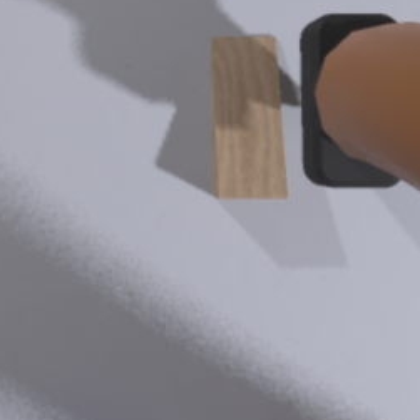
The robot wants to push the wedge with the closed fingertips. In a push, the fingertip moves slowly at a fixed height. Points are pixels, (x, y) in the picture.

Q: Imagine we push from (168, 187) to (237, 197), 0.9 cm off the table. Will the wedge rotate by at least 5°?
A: Yes.

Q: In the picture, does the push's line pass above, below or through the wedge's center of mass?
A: Below it

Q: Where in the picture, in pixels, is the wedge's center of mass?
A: (247, 138)

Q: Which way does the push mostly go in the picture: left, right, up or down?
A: right
